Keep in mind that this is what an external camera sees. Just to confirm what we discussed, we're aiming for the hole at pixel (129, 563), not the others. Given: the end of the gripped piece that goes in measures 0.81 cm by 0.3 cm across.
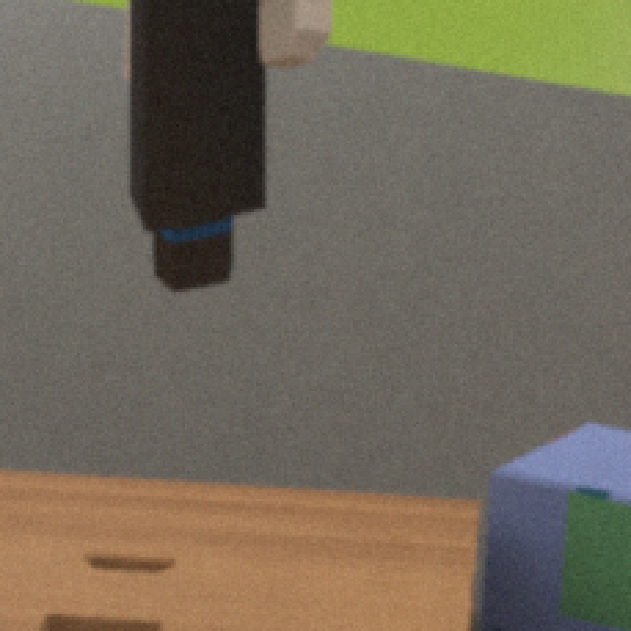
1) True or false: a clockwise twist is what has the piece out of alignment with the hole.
False
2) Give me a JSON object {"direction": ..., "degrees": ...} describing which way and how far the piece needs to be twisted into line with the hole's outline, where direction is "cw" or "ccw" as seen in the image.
{"direction": "cw", "degrees": 24}
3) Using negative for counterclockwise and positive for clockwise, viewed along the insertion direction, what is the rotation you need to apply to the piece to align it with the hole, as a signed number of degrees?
+24°
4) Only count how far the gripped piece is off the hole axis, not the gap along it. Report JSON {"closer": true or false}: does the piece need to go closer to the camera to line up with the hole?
{"closer": false}
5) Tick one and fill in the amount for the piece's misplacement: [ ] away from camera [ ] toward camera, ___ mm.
Toward camera, 3 mm
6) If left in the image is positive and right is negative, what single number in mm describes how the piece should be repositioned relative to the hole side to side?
+6 mm
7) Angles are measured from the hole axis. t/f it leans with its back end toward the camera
true
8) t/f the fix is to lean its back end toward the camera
false
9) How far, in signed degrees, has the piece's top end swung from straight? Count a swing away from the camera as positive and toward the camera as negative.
-31°
